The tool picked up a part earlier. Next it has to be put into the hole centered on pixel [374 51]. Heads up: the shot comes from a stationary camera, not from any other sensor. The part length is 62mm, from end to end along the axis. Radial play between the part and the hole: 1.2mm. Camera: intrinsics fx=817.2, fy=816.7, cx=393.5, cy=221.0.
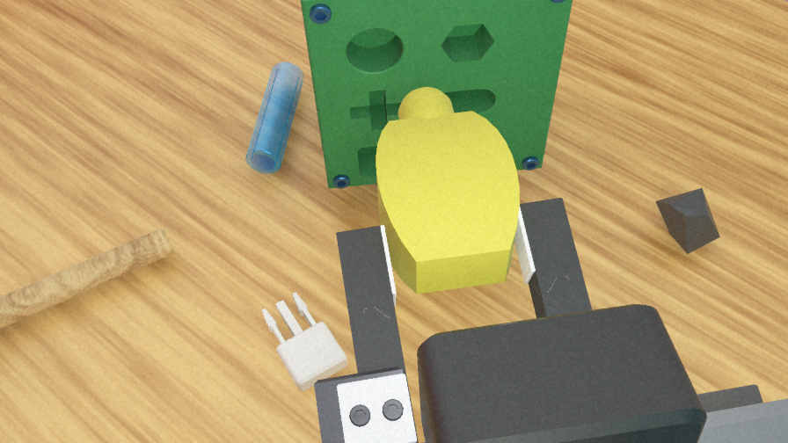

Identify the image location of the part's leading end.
(423, 103)
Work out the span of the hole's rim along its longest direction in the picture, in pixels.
57
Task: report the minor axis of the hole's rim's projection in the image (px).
43
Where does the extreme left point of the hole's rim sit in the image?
(346, 56)
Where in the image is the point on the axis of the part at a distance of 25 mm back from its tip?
(437, 165)
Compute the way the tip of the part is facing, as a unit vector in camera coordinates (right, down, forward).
[-0.14, -0.80, 0.59]
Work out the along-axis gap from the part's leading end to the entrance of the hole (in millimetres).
29
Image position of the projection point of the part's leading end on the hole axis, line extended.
(383, 116)
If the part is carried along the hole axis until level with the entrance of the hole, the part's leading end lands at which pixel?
(412, 38)
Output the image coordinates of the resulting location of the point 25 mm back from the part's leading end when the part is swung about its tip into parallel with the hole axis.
(434, 166)
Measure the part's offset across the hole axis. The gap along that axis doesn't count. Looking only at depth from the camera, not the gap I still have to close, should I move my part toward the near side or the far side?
Toward the far side.
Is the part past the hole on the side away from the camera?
No
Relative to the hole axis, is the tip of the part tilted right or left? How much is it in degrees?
2 degrees left
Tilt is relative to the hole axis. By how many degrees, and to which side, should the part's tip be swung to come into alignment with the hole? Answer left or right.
2 degrees, right
